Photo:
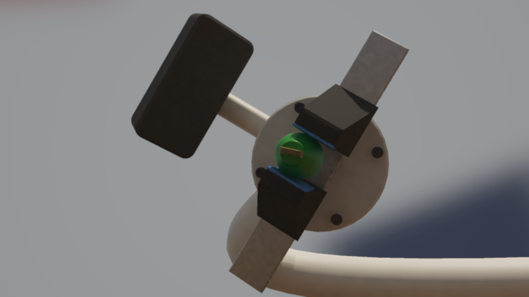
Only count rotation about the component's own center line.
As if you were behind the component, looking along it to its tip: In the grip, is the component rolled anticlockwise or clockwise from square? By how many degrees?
clockwise, 18°

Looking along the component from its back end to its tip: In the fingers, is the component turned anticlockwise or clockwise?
clockwise
